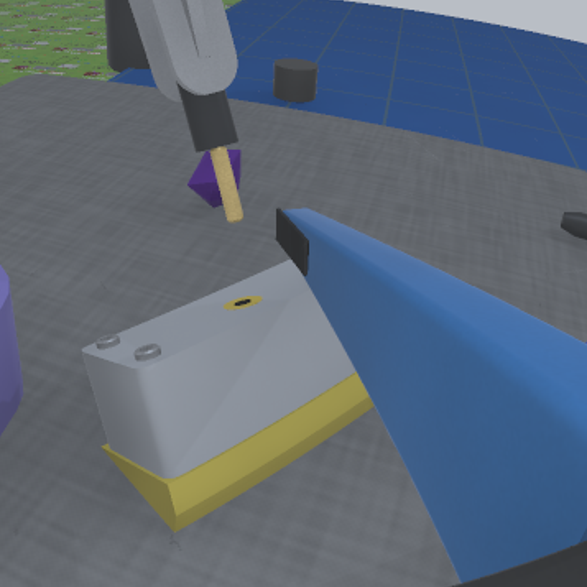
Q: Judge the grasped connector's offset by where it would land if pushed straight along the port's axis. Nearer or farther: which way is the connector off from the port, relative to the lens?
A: Farther
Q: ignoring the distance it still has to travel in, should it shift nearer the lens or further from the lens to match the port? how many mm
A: nearer the lens, 6.3 mm
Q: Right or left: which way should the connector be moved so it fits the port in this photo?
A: left
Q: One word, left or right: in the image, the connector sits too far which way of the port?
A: right
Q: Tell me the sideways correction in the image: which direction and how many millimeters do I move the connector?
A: Left, 2.9 mm
